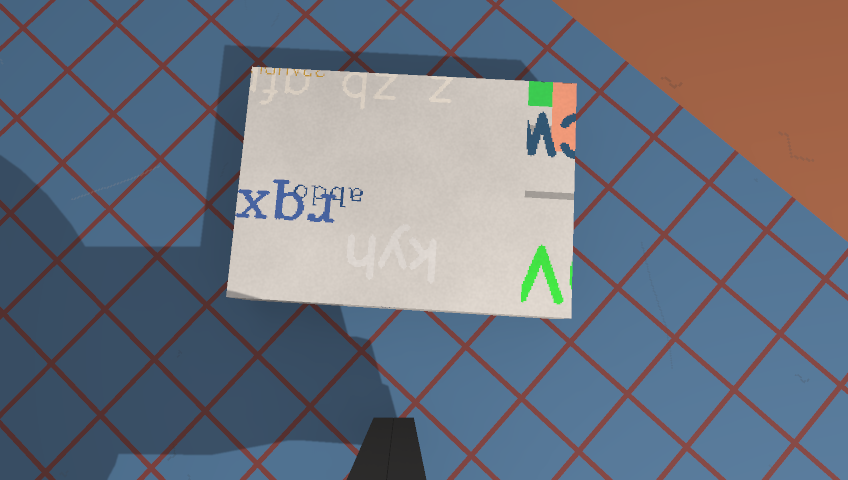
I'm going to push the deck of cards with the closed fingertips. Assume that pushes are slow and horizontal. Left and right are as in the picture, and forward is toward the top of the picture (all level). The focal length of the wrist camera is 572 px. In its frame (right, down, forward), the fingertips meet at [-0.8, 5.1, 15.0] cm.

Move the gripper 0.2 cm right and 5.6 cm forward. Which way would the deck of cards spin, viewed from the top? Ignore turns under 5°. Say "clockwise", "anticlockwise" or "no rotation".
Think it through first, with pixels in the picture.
The push goes from [394, 434] to [403, 224].
In the picture, it goes mostly up.
The center of mass is at [407, 195].
The push's line passes through the center of mass.
Pushing up, through the center of mass, slides it with almost no turn.
Answer: no rotation
